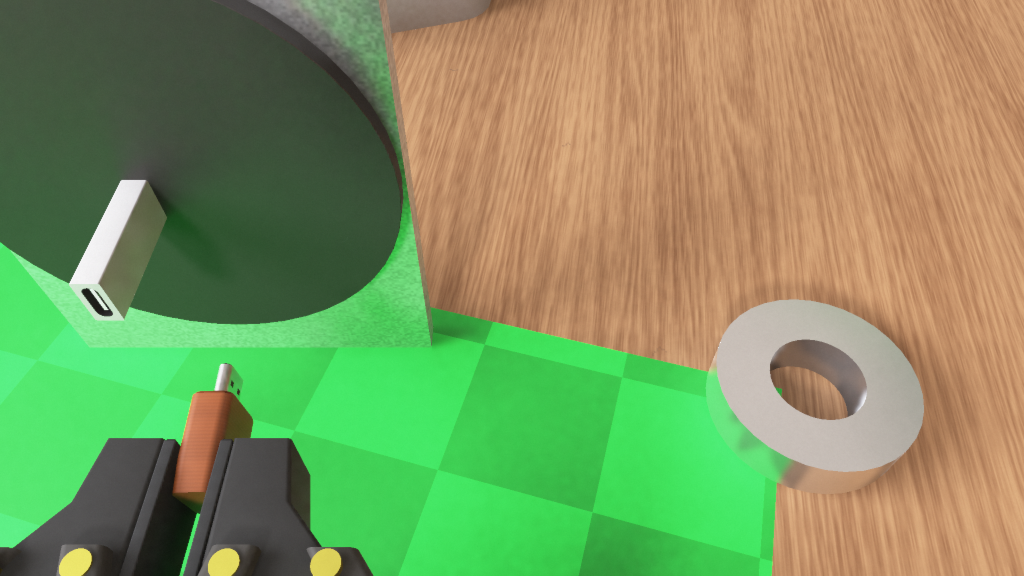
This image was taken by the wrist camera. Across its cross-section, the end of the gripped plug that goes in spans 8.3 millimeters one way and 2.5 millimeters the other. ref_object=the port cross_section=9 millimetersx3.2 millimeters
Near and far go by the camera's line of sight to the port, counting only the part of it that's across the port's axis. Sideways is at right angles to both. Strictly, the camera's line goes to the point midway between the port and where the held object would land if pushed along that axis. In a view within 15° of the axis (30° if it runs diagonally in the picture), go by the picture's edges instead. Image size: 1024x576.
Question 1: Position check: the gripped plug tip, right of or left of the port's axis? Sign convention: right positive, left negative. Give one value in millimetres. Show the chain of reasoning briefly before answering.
Tip at [232, 372], port at [97, 302]
Gap along the axis ≈ 11.5 mm
Pushed straight in, it lands at [245, 323]
Its miss has a component of 146.9 px right
Scale that way ≈ 5.51 px/mm
Offset = 146.9 / 5.51 = 26.7 mm
Answer: 26.7
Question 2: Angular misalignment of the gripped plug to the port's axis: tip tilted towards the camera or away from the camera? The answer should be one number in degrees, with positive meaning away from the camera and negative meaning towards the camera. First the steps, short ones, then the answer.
If it were straight, the gripped plug would be seen about 60° from end-on
It's seen about 65° from end-on
Its back end leans 65 - 60 = 5° away from the camera, so its tip points towards the camera
Answer: -5
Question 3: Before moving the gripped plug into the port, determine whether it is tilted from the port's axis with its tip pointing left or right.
left
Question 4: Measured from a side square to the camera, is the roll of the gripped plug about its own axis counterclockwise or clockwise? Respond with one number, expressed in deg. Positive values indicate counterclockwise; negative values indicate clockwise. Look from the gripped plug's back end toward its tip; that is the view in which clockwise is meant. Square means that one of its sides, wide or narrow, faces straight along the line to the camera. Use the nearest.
23
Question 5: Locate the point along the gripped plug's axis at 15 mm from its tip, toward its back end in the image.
[216, 447]
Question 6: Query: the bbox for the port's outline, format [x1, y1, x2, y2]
[81, 288, 112, 316]
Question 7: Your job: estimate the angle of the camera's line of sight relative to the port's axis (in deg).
58
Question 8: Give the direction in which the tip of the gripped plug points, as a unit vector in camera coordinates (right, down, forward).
[-0.02, -0.84, 0.54]
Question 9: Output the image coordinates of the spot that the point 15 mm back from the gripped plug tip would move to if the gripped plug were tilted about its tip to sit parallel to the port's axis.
[211, 443]
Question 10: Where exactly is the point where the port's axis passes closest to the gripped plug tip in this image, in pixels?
[74, 352]
